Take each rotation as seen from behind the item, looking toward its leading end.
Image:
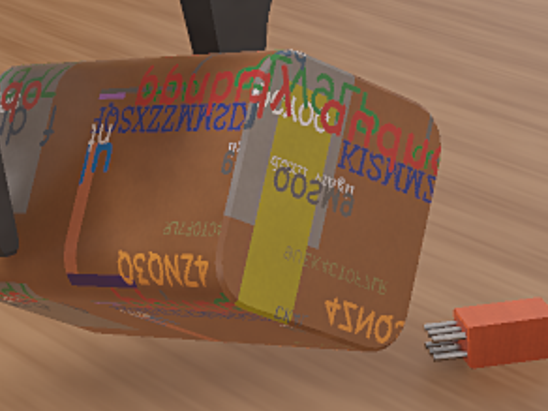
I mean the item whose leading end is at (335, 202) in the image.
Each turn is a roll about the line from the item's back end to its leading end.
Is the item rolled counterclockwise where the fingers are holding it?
Yes
